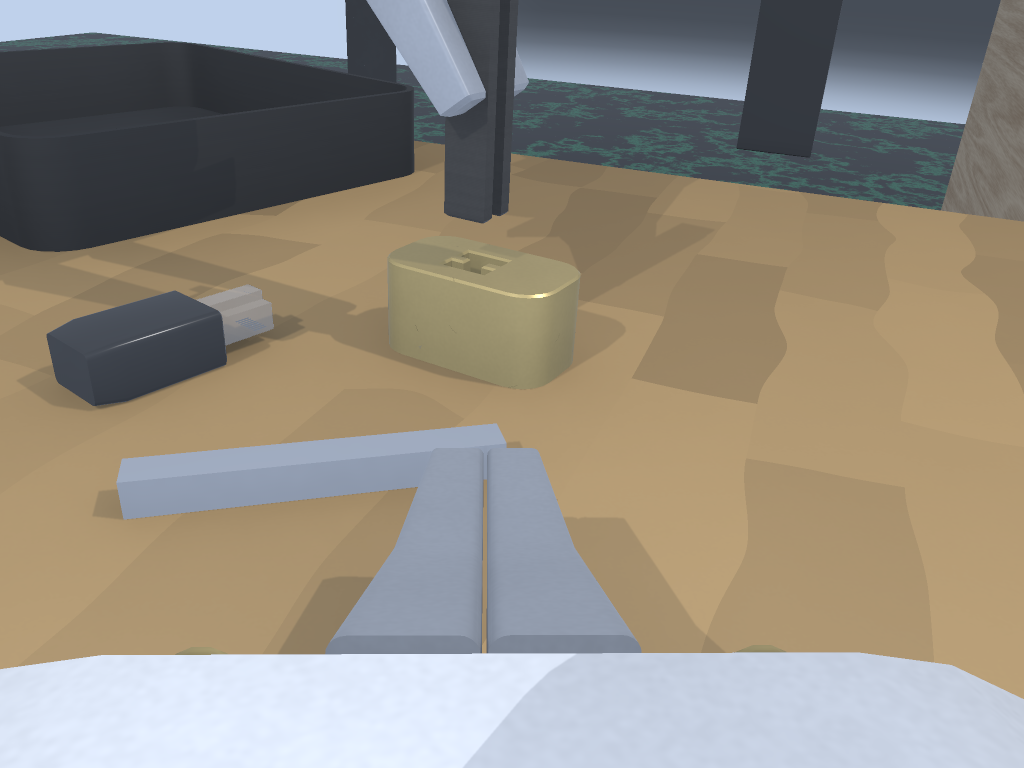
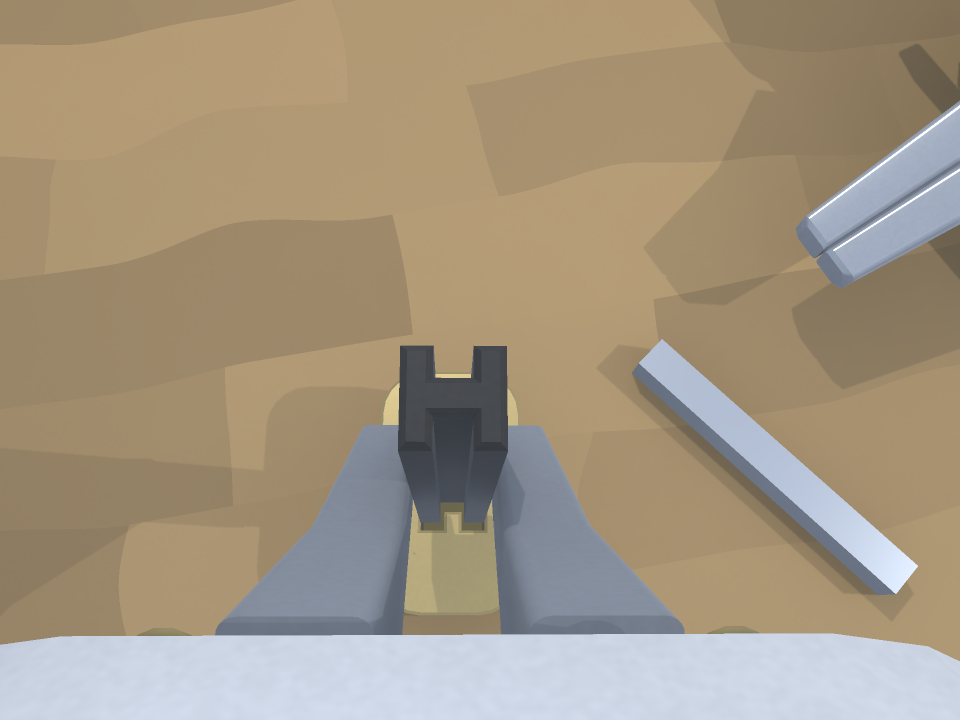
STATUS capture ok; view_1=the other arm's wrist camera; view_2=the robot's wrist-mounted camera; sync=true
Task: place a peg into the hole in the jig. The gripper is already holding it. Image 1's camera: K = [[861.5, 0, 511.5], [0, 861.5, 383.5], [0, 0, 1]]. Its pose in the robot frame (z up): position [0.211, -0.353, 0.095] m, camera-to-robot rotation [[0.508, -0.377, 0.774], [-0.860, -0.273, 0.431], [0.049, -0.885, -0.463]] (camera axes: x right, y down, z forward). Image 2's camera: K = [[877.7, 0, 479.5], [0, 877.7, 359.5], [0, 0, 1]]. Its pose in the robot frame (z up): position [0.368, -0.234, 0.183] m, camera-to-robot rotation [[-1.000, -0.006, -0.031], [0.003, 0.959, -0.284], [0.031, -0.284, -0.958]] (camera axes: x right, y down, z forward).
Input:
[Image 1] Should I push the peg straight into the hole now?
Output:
Yes. It's lined up and straight, so guide it straight in.

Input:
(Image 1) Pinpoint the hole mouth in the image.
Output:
[475, 262]

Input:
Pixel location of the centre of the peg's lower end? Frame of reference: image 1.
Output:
[476, 215]

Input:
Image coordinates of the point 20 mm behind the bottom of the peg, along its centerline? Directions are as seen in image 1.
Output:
[479, 122]

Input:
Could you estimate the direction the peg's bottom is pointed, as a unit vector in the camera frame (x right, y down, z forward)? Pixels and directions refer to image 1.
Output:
[-0.05, 0.88, 0.46]

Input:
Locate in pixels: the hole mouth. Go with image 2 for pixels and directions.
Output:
[452, 498]

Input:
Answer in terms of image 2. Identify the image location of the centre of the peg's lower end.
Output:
[452, 491]

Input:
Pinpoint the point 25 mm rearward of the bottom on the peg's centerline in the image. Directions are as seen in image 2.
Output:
[452, 465]

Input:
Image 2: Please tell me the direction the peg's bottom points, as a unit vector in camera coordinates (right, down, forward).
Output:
[-0.03, 0.28, 0.96]

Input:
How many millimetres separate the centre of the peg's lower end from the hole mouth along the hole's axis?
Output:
10.8 mm

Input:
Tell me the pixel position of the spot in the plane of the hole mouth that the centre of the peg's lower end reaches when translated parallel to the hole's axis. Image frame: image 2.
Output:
[452, 499]

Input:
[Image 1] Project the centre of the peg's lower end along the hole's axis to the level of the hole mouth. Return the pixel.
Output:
[475, 261]
